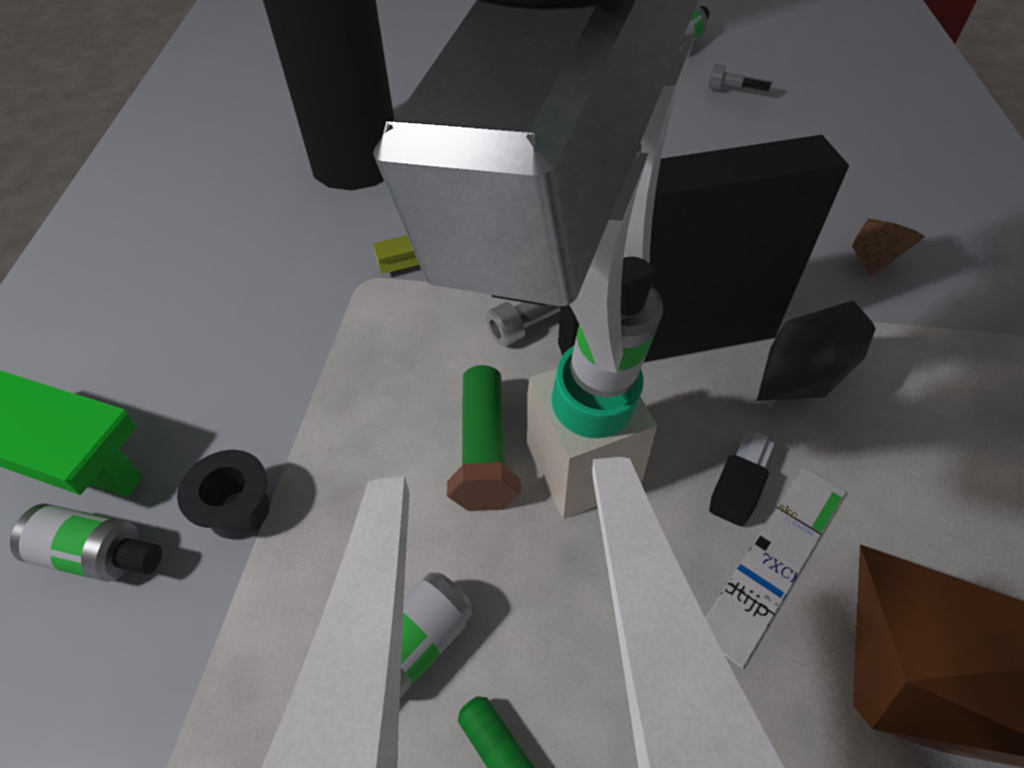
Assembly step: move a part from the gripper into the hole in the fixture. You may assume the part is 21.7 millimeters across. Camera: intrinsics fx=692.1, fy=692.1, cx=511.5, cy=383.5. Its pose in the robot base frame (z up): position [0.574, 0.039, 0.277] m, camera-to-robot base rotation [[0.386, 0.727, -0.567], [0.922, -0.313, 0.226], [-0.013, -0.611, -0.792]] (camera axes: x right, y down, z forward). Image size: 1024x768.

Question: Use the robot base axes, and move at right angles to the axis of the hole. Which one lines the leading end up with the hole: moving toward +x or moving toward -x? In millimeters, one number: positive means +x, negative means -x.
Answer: -1.3
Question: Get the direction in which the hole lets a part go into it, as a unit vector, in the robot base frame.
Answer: [-0.15, 0.00, -0.99]
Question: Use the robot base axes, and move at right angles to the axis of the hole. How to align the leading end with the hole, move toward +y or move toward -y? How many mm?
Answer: 0.7 mm +y
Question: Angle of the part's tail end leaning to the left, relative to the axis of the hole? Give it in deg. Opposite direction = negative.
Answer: 0
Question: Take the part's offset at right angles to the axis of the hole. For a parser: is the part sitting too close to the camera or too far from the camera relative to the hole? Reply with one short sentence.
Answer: It is too close to the camera.
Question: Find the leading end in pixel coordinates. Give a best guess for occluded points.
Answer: (603, 370)
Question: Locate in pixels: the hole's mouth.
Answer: (600, 376)
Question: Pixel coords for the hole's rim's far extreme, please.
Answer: (609, 346)
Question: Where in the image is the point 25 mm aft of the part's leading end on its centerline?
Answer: (616, 327)
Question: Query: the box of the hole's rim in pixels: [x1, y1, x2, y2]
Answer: [562, 344, 637, 409]
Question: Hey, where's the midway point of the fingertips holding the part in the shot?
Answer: (623, 325)
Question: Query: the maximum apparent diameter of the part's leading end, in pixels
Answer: 55
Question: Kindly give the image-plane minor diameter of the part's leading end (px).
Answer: 46
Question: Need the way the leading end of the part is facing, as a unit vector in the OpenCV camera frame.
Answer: [-0.05, 0.49, 0.87]
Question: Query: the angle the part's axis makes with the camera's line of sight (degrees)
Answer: 32
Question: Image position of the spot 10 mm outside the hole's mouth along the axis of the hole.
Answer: (605, 360)
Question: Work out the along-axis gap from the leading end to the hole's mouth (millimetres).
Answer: 6.1
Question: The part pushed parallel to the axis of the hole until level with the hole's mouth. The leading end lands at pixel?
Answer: (600, 380)
